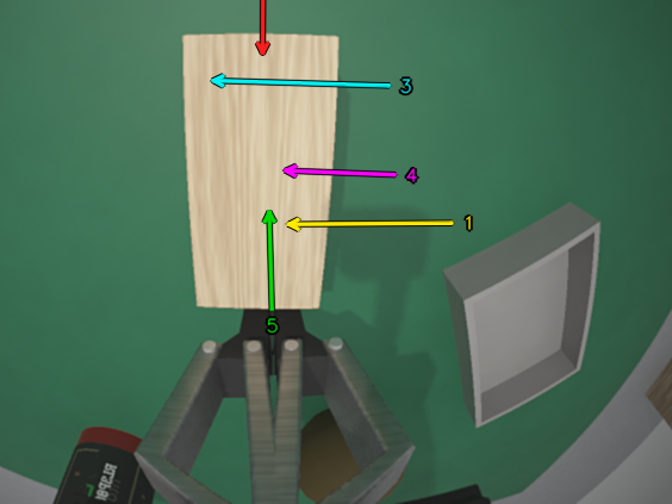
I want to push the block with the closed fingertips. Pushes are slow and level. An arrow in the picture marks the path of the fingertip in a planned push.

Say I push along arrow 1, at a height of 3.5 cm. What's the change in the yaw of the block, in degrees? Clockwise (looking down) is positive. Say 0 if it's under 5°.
12
